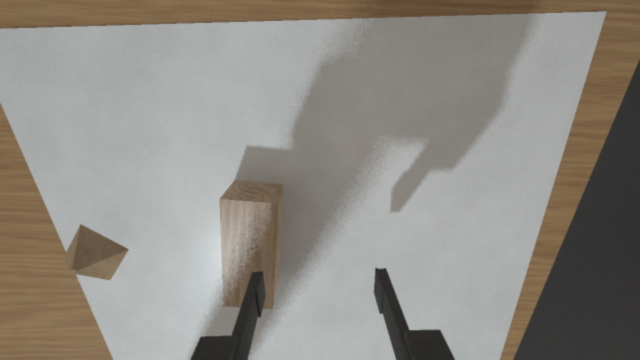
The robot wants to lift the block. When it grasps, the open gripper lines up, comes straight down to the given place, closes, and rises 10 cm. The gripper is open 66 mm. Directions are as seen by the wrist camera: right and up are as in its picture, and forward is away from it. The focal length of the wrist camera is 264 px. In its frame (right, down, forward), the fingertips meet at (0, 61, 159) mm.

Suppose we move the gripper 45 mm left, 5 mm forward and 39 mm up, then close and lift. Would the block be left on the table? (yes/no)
no

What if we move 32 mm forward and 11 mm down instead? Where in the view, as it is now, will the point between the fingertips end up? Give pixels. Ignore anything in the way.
(319, 278)

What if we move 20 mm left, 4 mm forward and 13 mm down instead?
(286, 300)

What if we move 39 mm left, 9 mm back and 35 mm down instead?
(250, 349)

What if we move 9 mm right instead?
(334, 280)

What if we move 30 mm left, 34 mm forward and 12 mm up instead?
(279, 247)

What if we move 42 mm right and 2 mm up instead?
(390, 277)

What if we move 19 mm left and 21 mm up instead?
(288, 246)

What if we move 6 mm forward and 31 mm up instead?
(319, 228)
